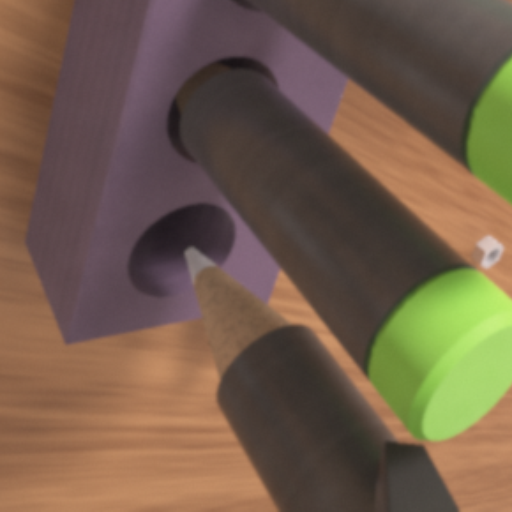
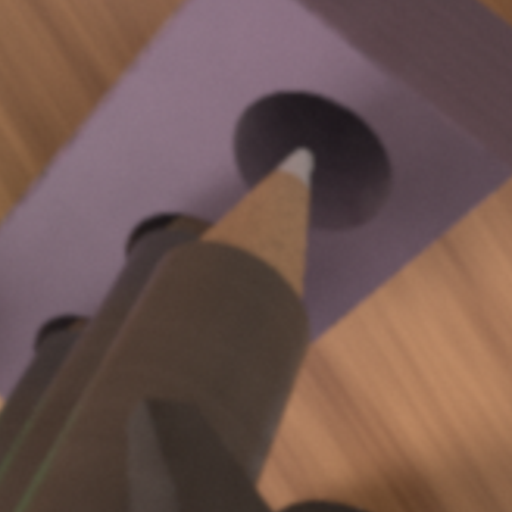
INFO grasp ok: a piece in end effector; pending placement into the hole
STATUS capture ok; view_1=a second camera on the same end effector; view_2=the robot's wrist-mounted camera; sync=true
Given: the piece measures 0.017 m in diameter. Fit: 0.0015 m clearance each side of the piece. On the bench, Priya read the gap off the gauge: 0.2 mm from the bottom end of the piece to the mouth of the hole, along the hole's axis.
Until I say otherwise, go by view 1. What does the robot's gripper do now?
It's lined up and straight, so push it straight in.
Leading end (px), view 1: (190, 251)
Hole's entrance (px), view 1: (184, 251)
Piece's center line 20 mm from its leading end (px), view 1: (242, 330)
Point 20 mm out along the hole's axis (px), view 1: (236, 330)
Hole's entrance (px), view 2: (310, 161)
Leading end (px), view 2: (303, 155)
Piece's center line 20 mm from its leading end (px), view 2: (254, 259)
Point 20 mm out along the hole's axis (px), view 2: (262, 266)
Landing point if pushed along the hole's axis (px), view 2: (303, 154)
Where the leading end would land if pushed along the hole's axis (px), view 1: (189, 251)
